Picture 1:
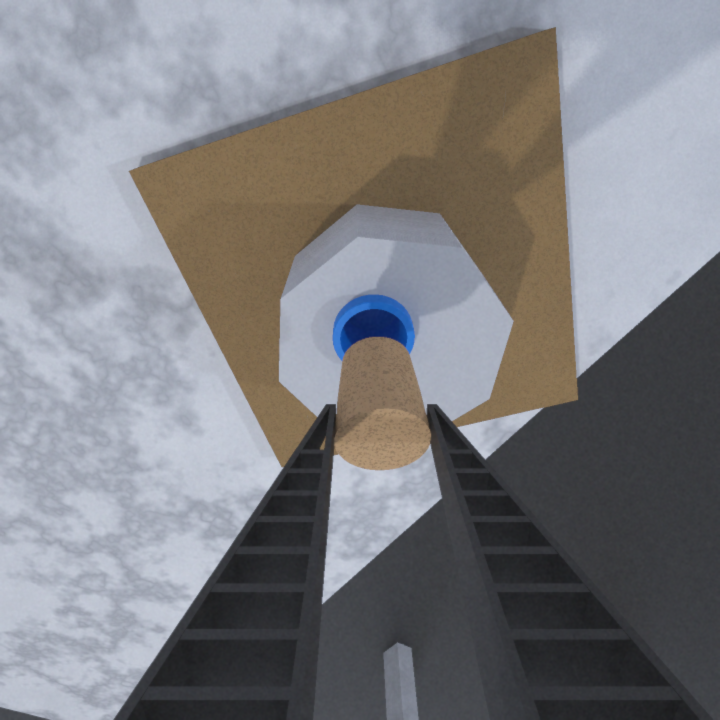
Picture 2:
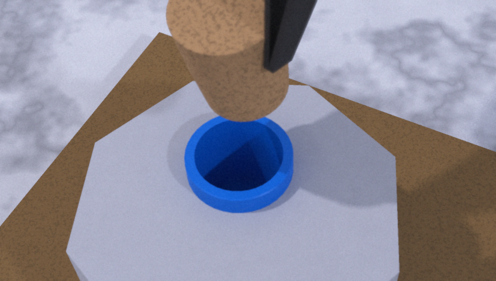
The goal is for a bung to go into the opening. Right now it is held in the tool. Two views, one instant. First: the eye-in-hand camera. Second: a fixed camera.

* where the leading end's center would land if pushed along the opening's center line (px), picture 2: (250,143)
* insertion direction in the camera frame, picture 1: [-0.01, -0.52, 0.86]
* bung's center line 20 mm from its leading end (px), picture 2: (235,45)
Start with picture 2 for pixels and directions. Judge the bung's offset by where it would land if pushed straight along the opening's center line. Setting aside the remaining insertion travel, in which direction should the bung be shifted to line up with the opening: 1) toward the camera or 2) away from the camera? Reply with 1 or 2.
1
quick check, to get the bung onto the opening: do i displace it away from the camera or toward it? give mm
toward the camera, 3.9 mm
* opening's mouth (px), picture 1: (373,339)
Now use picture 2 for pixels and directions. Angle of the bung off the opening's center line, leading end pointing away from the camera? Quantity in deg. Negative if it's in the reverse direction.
+8
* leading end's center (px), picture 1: (376,363)
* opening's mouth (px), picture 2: (238,153)
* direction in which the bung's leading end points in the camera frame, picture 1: [-0.03, -0.66, 0.75]
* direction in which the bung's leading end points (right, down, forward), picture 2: [0.16, 0.48, 0.86]
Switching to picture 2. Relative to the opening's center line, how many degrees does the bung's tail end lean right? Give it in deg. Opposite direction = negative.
-7
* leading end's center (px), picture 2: (246,84)
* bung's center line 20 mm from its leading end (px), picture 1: (379,402)
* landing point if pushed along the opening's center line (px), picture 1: (373,328)
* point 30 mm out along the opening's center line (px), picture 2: (233,94)
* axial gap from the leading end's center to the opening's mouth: 29.5 mm
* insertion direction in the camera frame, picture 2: [0.04, 0.60, 0.80]
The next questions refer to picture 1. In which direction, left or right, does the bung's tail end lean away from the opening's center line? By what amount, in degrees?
0°
